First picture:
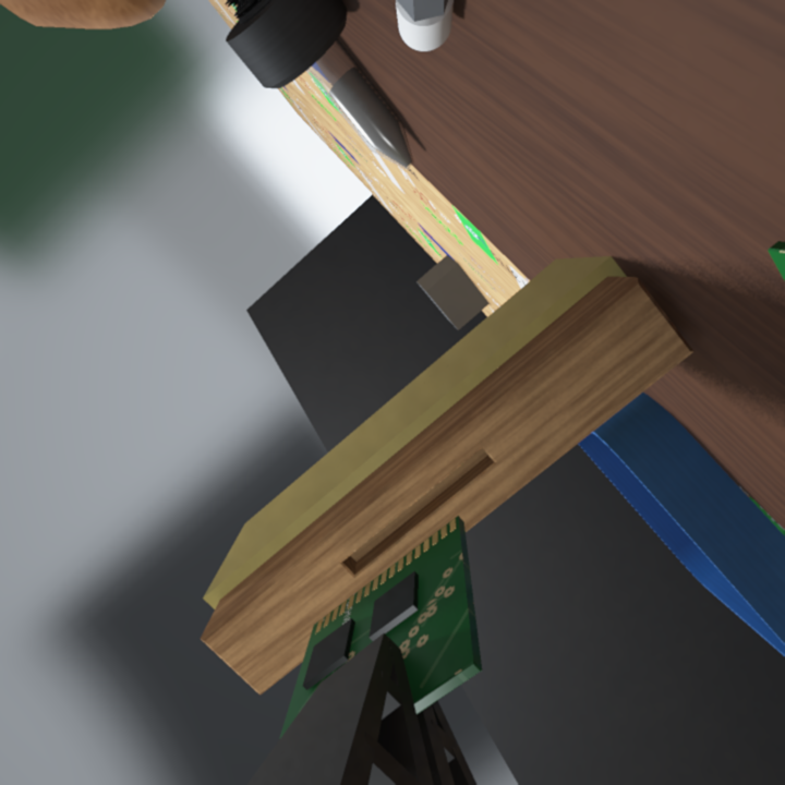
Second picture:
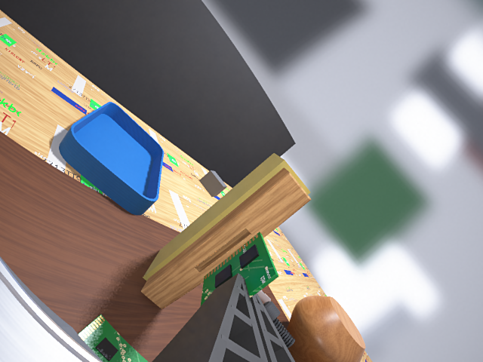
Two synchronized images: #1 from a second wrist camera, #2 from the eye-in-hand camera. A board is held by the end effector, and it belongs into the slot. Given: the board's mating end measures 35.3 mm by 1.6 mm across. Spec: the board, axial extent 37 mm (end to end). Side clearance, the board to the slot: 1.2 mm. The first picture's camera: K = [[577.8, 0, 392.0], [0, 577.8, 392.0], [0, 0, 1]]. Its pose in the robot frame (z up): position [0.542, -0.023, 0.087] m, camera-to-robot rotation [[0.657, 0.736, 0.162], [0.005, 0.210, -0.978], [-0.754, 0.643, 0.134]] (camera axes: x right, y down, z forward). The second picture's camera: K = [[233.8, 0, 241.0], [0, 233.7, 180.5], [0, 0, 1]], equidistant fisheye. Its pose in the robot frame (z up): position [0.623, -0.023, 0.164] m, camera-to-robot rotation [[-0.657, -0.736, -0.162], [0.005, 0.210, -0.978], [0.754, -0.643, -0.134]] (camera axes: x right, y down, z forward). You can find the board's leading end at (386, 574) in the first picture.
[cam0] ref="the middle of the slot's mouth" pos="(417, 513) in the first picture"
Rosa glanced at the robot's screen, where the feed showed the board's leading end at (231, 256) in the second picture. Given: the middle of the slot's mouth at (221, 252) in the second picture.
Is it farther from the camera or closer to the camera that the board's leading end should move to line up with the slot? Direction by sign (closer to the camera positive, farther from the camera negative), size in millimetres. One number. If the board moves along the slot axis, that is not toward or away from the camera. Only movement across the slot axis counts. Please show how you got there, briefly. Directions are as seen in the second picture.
The second picture: leading end at (231, 256), slot at (221, 252)
The first picture: leading end at (386, 574), slot at (417, 513)
Let g be the gap along the axis, d the offset away from the second picture's camera, and s the offset to the right in the second picture
s ≈ 5.5 mm
In the second picture it looks 1.1 mm out along the axis: 0.5 g + 0.87 d - 0.04 s = 1.1
In the first picture it looks 10.2 mm out along the axis: 0.41 g - 0.89 d - 0.21 s = 10.2
Solving: g = 13.8 mm, d = -6.4 mm
Final answer: -6.4

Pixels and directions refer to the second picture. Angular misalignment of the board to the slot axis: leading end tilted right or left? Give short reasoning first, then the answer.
Leading end at (231, 256)
10 mm back along its center line: (232, 266)
If it were straight, that would be at (231, 267)
The difference has a component of 1.4 px right
At about 2.32 px/mm, that's 1.4 / 2.32 = 0.6 mm
Its back end leans asin(0.6 / 10) = 3° that way, so its leading end points left
Final answer: left

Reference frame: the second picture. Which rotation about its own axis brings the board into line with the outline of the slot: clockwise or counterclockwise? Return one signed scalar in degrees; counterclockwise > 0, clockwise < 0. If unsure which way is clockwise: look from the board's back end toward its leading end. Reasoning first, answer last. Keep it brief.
Across its leading end, its midline runs from (205, 277) to (260, 232)
Matched to the slot, that would run from (205, 276) to (260, 232)
So it's rolled about 0°
Final answer: 0

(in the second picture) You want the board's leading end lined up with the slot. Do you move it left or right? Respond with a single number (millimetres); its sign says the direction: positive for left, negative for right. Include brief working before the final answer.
Leading end at (231, 256), slot at (221, 252)
Gap along the axis ≈ 13.7 mm
Pushed straight in, it lands at (232, 242)
Its miss has a component of 10.3 px right
Scale that way ≈ 1.89 px/mm
Offset = 10.3 / 1.89 = 5.4 mm
Final answer: 5.4

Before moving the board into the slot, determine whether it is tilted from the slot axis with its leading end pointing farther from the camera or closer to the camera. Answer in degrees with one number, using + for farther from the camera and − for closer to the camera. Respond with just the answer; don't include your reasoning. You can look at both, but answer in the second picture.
3

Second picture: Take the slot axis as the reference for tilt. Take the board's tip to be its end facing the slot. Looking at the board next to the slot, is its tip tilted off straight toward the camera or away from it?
Its tip is tilted off away from the camera.

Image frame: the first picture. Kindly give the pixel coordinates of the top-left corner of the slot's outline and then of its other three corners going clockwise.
(341, 562), (482, 448), (495, 462), (354, 575)

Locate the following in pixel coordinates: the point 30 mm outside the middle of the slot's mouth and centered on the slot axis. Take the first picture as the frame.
(426, 595)

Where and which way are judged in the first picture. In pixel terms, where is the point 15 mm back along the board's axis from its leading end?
(379, 627)

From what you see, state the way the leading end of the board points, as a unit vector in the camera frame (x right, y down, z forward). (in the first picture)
[0.06, -0.25, 0.97]

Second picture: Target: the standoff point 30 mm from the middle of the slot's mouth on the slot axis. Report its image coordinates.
(216, 286)

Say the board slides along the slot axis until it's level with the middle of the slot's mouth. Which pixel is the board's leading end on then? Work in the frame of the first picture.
(386, 539)

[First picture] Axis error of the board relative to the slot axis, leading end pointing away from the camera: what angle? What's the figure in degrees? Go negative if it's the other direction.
-2

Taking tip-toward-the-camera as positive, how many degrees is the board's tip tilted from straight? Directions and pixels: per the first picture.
2 degrees
